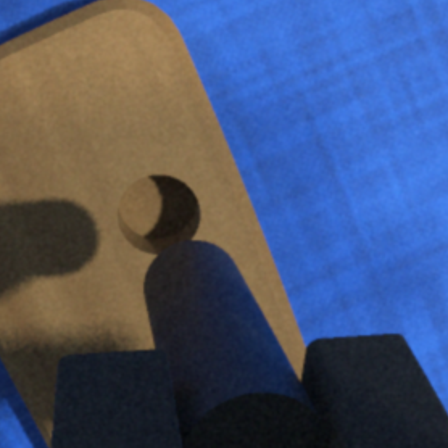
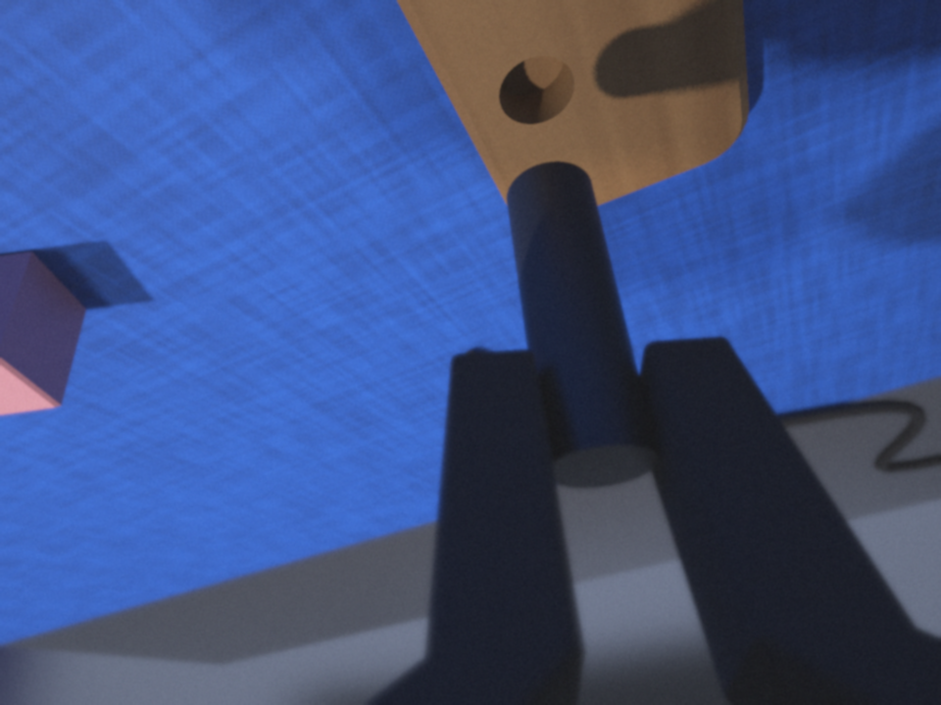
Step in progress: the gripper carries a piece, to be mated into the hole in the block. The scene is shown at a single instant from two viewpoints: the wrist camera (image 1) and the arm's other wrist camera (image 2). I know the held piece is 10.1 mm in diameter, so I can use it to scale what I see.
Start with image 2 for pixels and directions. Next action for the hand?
Tilt the piece's back end 3° to the right, pivoting on its tip. Shift the piece 2 mm to the right and 2 mm away from the viewer. Then push it straight in.
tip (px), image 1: (192, 287)
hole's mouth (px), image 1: (159, 215)
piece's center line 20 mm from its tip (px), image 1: (222, 369)
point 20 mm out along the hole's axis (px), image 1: (165, 266)
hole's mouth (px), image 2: (536, 91)
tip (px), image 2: (549, 195)
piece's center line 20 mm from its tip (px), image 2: (576, 336)
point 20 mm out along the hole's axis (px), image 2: (566, 190)
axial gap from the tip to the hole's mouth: 22 mm
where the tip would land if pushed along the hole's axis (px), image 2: (518, 83)
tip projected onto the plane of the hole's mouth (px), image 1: (180, 226)
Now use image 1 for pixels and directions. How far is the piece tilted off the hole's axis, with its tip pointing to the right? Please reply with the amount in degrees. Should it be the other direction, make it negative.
-3
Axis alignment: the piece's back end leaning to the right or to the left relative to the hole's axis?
right
